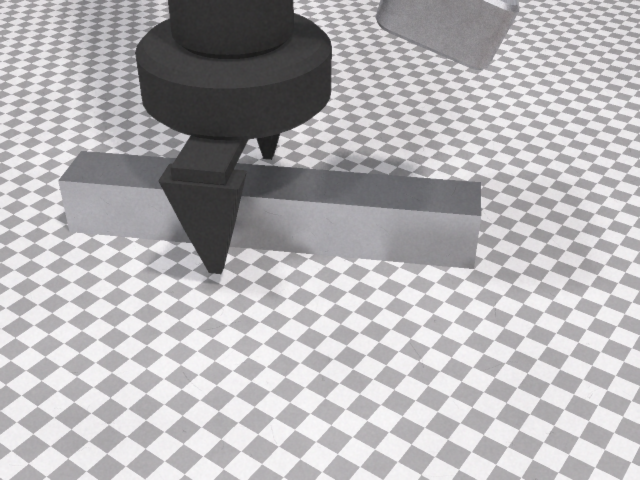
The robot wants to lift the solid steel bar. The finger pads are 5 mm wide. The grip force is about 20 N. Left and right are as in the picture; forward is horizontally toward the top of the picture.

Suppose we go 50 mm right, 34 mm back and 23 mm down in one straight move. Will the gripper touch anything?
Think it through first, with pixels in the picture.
Path of the gripper's tip: (245, 208) to (360, 297)
Height above the table: 6 mm to -16 mm
After 18 mm, a finger hits the table at (246, 295).
Answer: Yes
